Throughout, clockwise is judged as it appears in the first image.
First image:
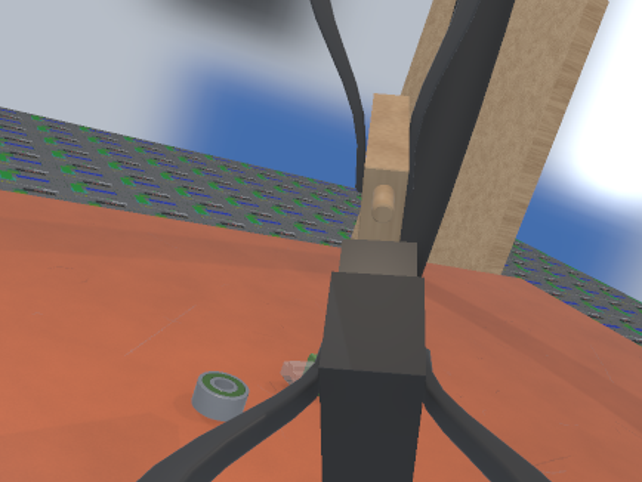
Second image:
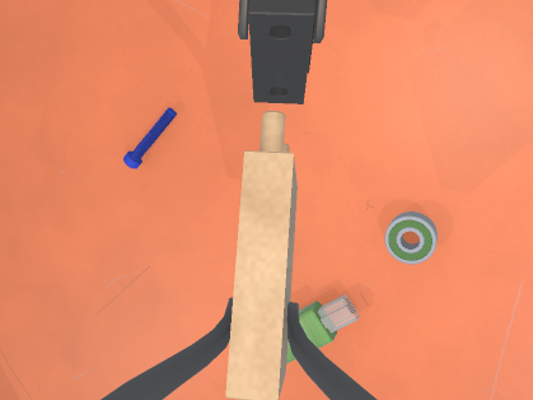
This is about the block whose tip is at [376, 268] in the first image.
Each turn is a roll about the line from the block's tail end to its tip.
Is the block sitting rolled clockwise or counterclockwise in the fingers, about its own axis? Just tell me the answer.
Clockwise

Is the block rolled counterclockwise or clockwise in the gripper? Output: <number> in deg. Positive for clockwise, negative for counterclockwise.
3
